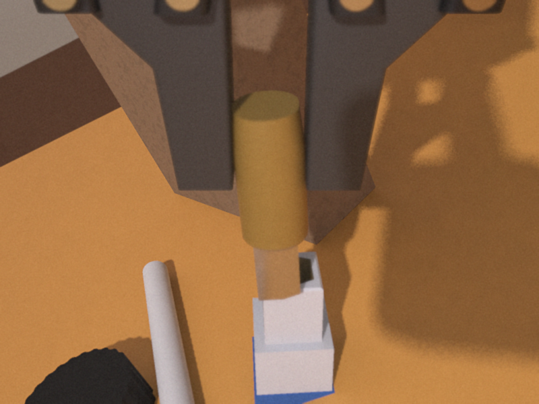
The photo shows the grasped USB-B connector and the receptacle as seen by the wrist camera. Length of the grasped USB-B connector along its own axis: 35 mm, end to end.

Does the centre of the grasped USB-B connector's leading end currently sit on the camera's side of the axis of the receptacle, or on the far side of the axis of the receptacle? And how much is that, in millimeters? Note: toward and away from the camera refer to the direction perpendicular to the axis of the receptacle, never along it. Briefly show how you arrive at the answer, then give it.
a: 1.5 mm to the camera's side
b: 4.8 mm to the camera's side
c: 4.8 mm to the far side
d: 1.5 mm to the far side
Tip at [279, 285], receptacle at [290, 270]
Gap along the axis ≈ 0.3 mm
Pushed straight in, it lands at [279, 286]
Its miss has a component of 16.7 px towards the camera
Scale that way ≈ 3.49 px/mm
Offset = 16.7 / 3.49 = 4.8 mm
Final answer: b

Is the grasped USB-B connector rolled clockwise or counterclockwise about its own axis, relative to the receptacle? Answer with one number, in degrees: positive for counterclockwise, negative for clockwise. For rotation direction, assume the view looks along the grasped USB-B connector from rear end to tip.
-3

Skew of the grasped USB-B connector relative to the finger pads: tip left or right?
right

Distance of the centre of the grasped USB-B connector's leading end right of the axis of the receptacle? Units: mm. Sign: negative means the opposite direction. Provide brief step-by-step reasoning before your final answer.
Tip at [279, 285], receptacle at [290, 270]
Gap along the axis ≈ 0.3 mm
Pushed straight in, it lands at [279, 286]
Its miss has a component of 11.4 px left
Scale that way ≈ 5.49 px/mm
Offset = 11.4 / 5.49 = 2.1 mm
Final answer: -2.1
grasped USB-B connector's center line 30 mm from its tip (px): [267, 133]
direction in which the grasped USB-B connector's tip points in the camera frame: [0.07, 0.85, 0.53]
